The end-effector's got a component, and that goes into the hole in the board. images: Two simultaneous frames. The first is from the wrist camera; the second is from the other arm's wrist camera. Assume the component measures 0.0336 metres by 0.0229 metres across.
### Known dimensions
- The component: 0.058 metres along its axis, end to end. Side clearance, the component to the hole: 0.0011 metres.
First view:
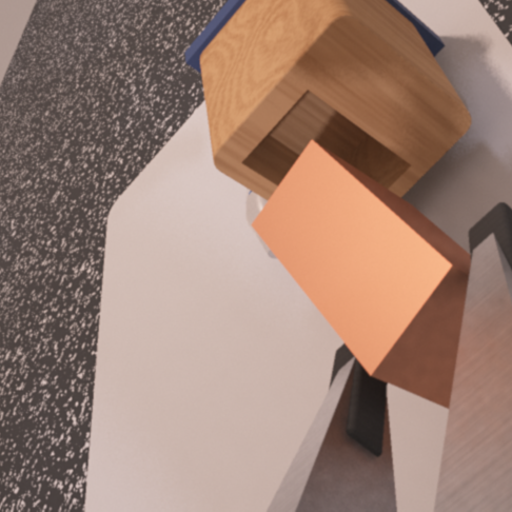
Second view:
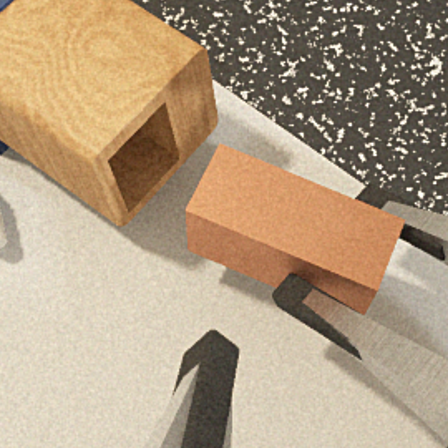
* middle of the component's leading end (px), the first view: (335,214)
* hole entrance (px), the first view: (328,164)
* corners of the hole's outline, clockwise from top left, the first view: (307,89), (411,165), (347,230), (241,162)
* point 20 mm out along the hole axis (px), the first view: (343,208)
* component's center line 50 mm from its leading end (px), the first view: (449,329)
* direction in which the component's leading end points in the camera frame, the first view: [-0.49, -0.44, 0.75]
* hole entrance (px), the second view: (146,159)
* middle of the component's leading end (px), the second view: (203,198)
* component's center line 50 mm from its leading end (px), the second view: (357,263)
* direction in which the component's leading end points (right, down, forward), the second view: [-0.92, -0.38, 0.05]
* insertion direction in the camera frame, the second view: [-0.81, -0.53, 0.26]
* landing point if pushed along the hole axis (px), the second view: (143,157)
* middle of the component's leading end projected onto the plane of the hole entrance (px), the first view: (318,160)
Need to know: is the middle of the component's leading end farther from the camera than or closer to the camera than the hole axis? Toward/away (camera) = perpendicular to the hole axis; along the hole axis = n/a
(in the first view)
closer
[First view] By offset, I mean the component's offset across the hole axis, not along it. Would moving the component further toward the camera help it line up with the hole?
No
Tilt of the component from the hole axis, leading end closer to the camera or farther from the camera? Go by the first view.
farther
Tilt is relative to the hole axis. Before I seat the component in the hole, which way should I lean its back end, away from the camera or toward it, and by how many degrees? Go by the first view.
Away from the camera, by 3 degrees.
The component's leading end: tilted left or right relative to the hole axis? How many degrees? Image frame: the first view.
left, 16°
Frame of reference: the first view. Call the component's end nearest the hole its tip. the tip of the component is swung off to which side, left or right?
left
